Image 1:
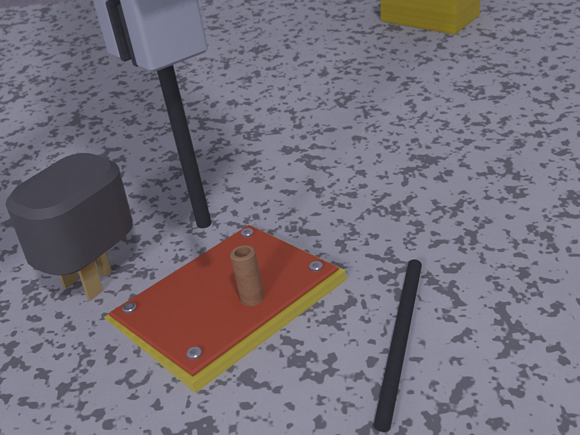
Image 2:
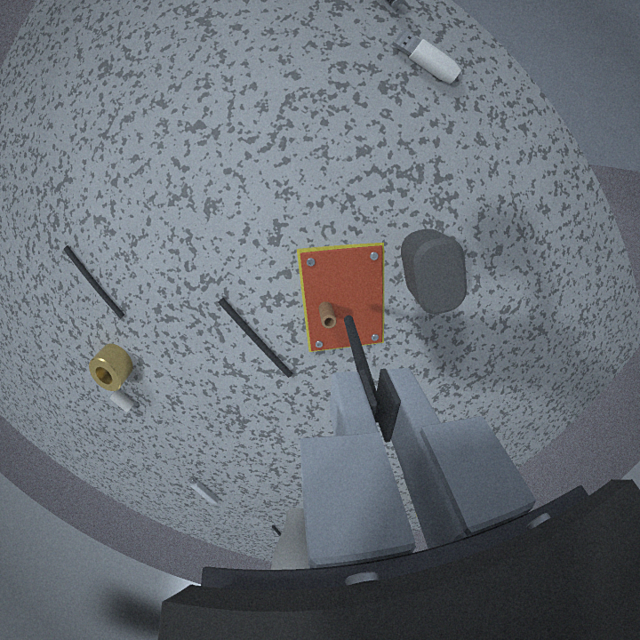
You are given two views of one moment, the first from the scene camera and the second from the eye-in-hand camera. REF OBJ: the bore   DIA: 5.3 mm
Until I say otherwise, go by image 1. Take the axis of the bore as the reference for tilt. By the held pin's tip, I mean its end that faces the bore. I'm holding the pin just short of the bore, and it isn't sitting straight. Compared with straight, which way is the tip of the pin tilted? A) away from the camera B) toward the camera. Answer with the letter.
A

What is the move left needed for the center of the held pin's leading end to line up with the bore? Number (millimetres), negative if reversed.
-9.8

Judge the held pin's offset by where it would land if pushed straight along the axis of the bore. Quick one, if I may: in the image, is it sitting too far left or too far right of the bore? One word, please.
left

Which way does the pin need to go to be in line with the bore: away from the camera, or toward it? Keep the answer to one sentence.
It needs to go toward the camera.

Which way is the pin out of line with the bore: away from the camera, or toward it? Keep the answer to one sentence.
It is out of line away from the camera.
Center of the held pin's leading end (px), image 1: x=204, y=223
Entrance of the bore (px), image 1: x=242, y=252
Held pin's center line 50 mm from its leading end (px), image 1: x=168, y=80
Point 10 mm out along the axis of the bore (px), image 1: x=236, y=226
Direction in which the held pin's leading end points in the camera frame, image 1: [0.13, 0.80, 0.58]
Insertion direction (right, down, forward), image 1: [0.14, 0.83, 0.53]
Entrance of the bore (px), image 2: x=329, y=322
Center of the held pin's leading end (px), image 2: x=348, y=319
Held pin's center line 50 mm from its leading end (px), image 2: x=365, y=377
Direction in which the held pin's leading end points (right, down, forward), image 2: [-0.03, -0.42, 0.91]
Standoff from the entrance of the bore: 10.8 mm
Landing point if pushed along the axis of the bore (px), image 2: x=345, y=310
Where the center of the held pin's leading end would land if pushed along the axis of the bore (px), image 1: x=211, y=251
